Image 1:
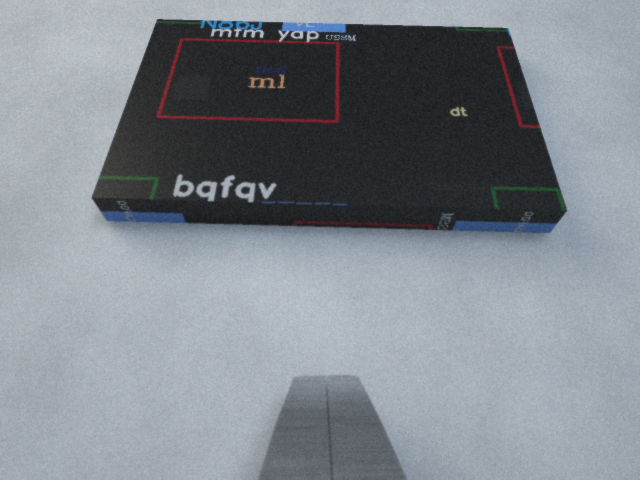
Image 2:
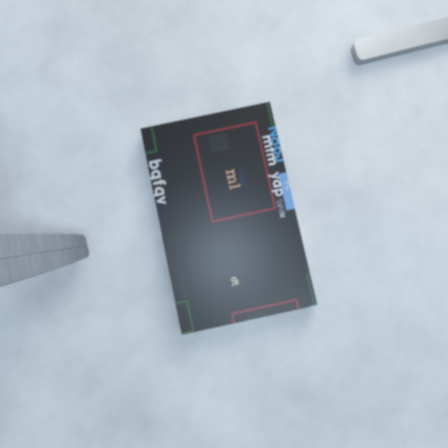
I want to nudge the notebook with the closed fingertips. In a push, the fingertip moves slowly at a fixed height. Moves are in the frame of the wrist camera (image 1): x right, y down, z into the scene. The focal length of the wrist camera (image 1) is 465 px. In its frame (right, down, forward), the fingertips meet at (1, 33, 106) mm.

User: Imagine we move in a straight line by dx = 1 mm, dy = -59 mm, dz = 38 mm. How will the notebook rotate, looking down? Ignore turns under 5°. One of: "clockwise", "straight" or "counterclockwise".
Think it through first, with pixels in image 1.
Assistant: The push goes from (325, 384) to (327, 157).
In image 1, it goes mostly up.
The center of mass is at (330, 113).
The push's line passes through the center of mass.
Pushing up, through the center of mass, slides it with almost no turn.
Answer: straight
